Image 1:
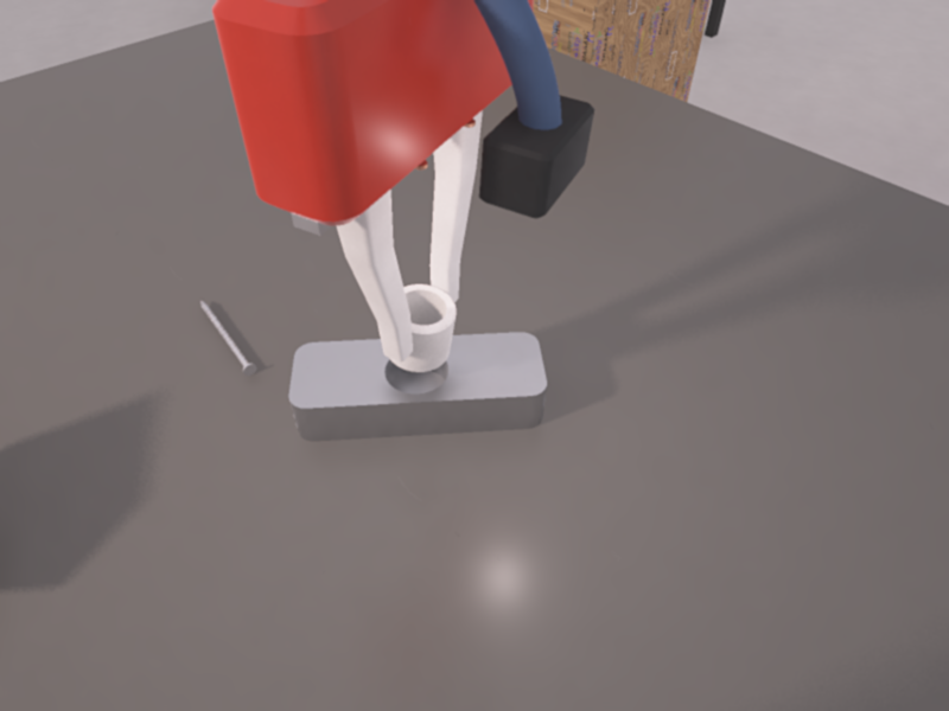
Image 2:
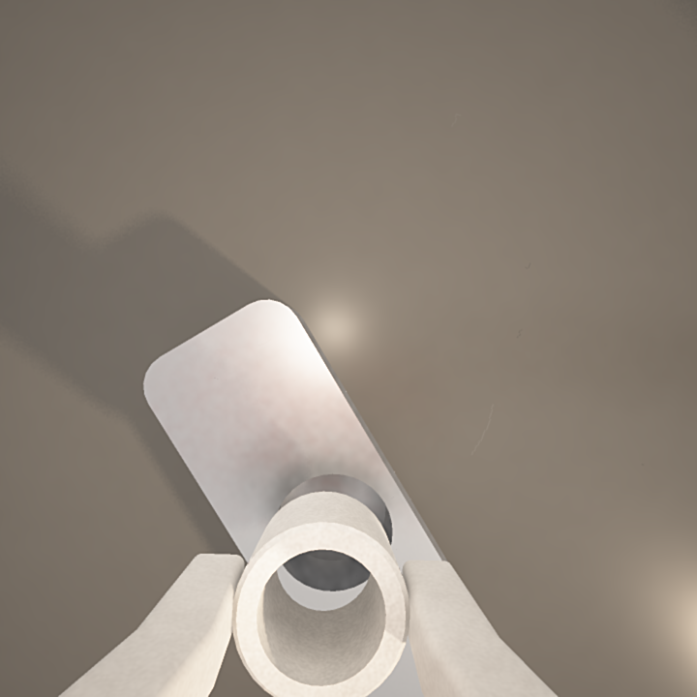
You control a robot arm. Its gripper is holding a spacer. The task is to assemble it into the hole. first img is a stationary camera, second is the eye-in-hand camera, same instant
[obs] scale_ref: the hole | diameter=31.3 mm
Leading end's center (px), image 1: (417, 346)
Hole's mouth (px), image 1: (416, 370)
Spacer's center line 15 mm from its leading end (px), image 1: (420, 325)
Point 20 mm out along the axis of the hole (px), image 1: (414, 340)
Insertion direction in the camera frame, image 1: [-0.01, 0.70, 0.71]
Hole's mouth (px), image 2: (333, 533)
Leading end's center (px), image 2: (324, 560)
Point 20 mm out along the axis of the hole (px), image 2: (332, 574)
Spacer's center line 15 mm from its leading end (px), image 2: (323, 587)
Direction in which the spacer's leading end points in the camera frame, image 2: [-0.04, 0.11, 0.99]
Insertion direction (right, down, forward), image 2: [-0.03, -0.04, 1.00]
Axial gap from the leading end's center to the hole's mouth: 14.2 mm
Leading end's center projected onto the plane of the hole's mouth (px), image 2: (325, 532)
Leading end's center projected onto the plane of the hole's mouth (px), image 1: (419, 367)

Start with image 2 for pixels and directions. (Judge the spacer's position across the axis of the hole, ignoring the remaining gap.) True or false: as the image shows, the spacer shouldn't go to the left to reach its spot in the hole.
True

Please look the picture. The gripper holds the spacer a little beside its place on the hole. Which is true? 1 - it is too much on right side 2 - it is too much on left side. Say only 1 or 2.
2

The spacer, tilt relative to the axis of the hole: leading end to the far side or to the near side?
Far side

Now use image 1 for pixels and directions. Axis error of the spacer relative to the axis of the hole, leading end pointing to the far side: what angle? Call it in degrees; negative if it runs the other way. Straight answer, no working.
+5

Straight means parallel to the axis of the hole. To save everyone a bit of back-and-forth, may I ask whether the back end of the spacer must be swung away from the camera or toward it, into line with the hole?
Away
